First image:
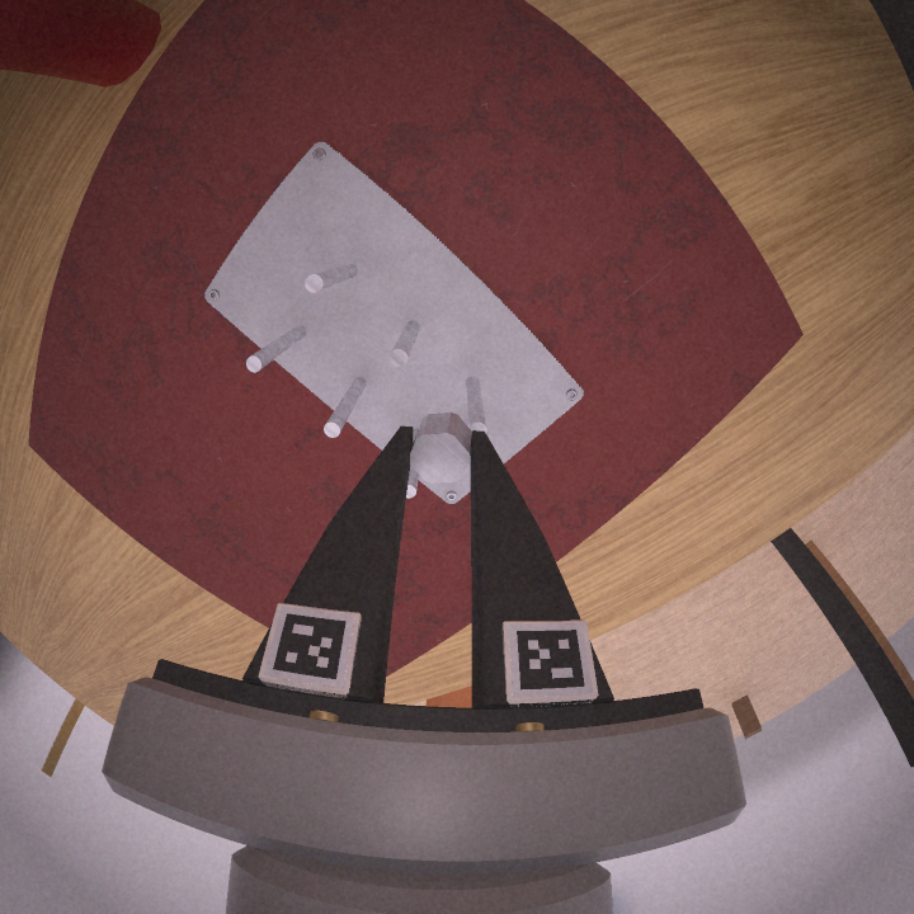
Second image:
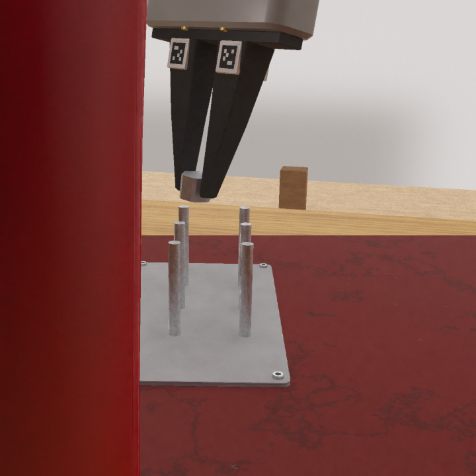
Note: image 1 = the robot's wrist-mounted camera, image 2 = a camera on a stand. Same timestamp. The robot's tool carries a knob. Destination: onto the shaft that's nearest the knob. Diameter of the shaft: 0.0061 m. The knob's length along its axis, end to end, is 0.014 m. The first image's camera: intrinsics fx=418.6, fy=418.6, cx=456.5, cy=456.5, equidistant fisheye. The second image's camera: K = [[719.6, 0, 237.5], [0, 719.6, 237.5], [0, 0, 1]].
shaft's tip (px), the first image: (477, 430)
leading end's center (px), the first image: (444, 436)
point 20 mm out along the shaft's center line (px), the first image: (481, 458)
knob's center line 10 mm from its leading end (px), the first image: (440, 452)
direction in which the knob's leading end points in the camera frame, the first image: [0.08, -0.53, 0.84]
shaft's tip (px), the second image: (183, 206)
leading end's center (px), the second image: (195, 198)
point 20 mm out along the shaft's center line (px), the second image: (183, 173)
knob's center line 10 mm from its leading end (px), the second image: (197, 181)
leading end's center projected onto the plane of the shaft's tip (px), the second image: (195, 210)
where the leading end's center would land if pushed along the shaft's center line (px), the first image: (444, 427)

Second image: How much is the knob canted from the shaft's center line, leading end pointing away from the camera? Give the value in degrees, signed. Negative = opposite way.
2

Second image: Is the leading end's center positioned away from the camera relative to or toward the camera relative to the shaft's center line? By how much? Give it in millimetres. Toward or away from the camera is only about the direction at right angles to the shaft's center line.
toward, 9.4 mm

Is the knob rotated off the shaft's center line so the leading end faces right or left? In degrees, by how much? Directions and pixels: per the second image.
left, 5 degrees

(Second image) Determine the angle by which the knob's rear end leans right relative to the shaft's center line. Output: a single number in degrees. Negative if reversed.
5

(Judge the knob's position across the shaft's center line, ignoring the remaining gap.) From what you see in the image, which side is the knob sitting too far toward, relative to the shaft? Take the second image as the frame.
The right
